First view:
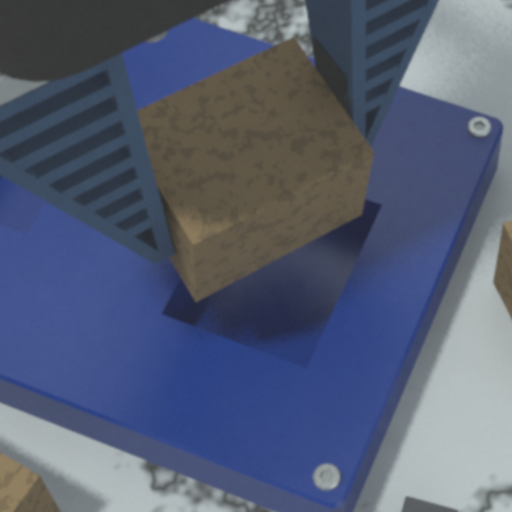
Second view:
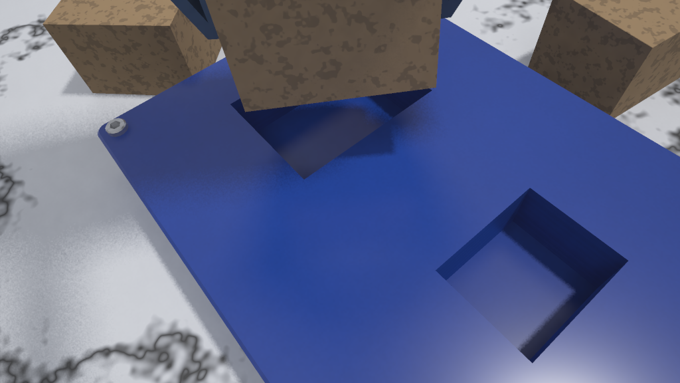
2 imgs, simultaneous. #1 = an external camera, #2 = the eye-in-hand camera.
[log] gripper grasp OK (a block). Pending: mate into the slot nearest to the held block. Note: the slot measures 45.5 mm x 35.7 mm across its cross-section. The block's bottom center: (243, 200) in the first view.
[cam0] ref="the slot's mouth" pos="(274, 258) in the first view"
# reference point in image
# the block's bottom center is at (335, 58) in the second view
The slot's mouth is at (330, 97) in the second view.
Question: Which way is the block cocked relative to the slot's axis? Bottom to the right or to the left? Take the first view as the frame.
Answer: Left
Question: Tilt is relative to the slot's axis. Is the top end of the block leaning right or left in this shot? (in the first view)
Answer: Right.
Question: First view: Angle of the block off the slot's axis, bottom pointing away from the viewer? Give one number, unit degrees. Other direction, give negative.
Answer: 5
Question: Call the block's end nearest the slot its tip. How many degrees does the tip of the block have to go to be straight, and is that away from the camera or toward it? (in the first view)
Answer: 5°, toward the camera
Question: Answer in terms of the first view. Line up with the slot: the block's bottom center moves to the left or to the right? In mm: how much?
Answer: 5.2 mm right
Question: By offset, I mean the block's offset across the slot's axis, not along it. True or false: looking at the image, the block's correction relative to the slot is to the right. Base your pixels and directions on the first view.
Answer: True
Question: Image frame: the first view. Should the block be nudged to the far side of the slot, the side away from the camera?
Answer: No
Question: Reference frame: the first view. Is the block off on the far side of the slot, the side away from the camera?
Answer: Yes
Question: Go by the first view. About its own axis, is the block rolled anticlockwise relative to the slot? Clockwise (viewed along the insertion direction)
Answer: No
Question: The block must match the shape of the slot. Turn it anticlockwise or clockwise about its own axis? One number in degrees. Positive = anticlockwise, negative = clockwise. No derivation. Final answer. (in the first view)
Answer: 36
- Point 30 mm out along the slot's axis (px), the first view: (266, 190)
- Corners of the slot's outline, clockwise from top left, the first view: (245, 157), (382, 204), (306, 368), (161, 314)
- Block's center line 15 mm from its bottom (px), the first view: (244, 168)
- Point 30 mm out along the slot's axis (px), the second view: (318, 1)
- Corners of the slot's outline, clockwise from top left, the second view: (230, 104), (350, 32), (432, 90), (304, 179)
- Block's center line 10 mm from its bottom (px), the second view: (330, 19)
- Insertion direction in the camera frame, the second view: [0.07, 0.55, 0.83]
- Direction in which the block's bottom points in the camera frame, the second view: [0.11, 0.63, 0.76]
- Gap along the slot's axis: 19.1 mm
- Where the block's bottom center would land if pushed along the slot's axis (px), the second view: (341, 113)
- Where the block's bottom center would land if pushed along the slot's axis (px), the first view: (249, 242)
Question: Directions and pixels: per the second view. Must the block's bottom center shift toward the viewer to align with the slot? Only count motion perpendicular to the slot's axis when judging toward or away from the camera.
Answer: No
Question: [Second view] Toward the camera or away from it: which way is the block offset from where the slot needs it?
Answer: Toward
